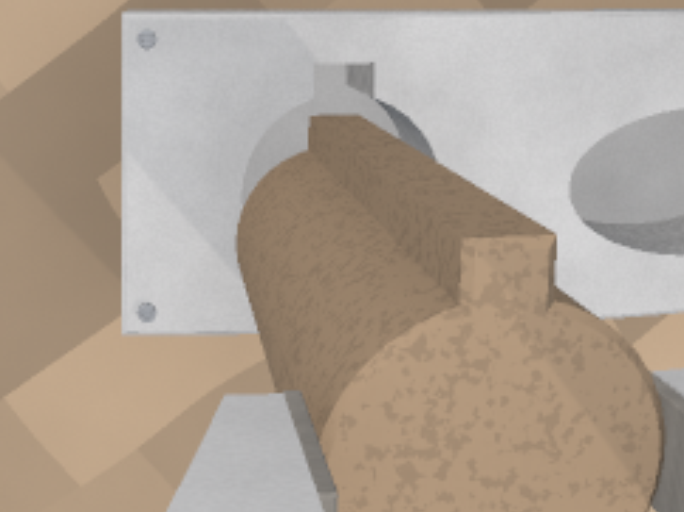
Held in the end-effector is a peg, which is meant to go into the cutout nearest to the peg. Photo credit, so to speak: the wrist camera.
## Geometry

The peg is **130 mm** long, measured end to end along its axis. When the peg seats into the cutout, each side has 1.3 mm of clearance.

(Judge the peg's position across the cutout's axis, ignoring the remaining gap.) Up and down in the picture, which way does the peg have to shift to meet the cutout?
Up
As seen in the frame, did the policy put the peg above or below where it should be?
Below
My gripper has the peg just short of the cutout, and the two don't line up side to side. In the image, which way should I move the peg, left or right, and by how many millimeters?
Right, 2.8 mm
